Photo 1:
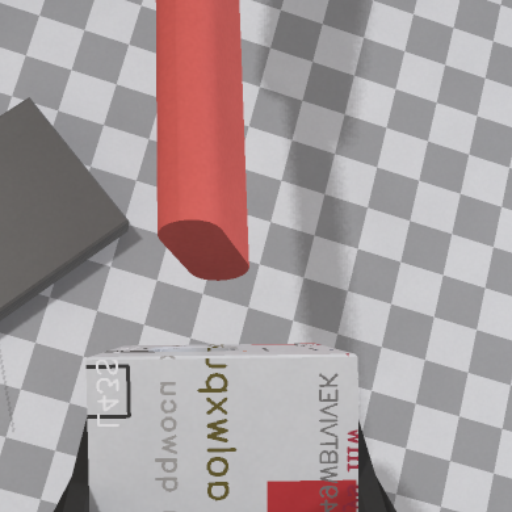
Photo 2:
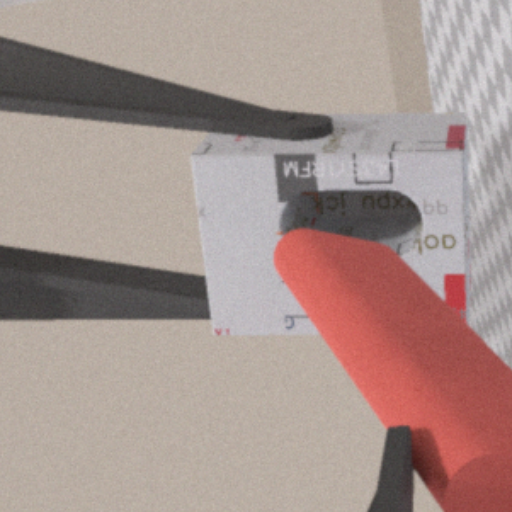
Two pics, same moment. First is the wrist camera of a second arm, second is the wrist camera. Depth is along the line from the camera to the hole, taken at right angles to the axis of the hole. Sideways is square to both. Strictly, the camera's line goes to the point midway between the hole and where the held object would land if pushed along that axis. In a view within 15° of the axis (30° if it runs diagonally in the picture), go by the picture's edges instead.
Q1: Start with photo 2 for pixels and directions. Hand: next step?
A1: Swing the held piece's back end 20° to the left and 9° further from the camera, pivoting on its leading end. Twist it 19° anticlockwise, as seen from its back end. Move the held piece 2 mm nearer to the camera. Then slide it straight in.
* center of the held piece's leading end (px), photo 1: [205, 252]
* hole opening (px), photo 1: [194, 348]
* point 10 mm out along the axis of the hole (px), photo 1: [193, 286]
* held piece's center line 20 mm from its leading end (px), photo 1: [202, 141]
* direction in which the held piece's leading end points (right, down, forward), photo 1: [0.03, 0.96, -0.29]
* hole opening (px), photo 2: [352, 225]
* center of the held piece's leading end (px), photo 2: [338, 263]
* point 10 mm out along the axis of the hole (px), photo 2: [346, 242]
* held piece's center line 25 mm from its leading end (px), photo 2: [378, 311]
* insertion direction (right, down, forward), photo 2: [-0.02, -0.44, 0.90]
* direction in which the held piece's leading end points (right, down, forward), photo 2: [-0.38, -0.39, 0.84]
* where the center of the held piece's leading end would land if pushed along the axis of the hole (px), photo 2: [347, 235]
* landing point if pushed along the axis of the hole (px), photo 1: [206, 348]

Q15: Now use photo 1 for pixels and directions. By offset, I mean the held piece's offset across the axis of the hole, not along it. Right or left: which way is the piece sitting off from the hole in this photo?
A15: right

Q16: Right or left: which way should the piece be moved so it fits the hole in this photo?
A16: left
